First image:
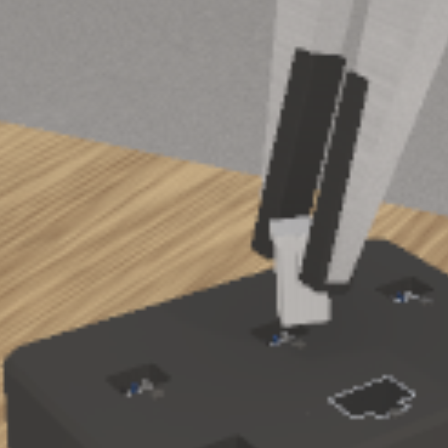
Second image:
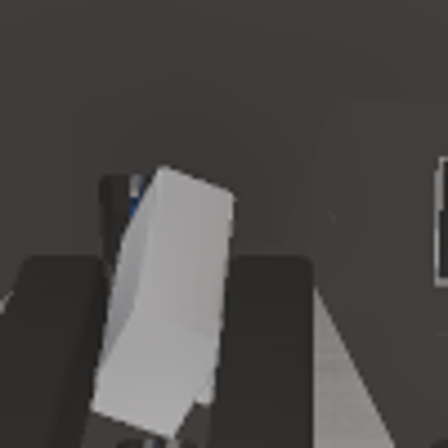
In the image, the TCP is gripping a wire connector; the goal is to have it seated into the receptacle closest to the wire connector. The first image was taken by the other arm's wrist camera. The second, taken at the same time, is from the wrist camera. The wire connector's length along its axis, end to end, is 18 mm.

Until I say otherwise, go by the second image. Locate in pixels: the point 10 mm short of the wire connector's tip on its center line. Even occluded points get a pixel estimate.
(164, 302)
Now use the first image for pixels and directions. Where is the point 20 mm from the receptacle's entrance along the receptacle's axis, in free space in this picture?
(279, 229)
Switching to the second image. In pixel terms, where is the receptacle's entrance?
(145, 221)
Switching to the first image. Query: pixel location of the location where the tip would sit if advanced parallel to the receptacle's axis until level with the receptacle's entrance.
(303, 333)
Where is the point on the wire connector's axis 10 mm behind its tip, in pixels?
(301, 265)
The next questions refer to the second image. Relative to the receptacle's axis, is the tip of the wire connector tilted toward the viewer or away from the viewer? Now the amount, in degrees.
2 degrees toward
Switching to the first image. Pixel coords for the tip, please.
(303, 316)
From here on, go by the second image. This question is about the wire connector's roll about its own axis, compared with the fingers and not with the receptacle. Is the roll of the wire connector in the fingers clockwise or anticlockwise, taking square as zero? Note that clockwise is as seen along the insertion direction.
clockwise
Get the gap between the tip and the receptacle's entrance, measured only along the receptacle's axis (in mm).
3.4
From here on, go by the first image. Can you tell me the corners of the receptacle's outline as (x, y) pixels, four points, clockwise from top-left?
(246, 330), (289, 316), (312, 332), (268, 346)
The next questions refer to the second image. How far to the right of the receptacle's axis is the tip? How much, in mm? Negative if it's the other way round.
2.6
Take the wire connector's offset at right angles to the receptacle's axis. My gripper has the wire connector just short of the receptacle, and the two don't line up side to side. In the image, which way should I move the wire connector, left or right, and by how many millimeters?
Left, 2.6 mm
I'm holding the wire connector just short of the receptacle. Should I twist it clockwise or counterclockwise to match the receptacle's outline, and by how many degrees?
Counterclockwise, 25 degrees.
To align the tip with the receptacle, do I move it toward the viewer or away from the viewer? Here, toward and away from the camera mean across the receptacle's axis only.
away
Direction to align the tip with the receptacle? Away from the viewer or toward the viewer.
away
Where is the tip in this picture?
(178, 216)
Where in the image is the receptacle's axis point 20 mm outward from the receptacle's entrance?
(120, 395)
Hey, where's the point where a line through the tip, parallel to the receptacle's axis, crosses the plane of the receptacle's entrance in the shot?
(181, 190)
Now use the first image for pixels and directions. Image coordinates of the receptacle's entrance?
(279, 331)
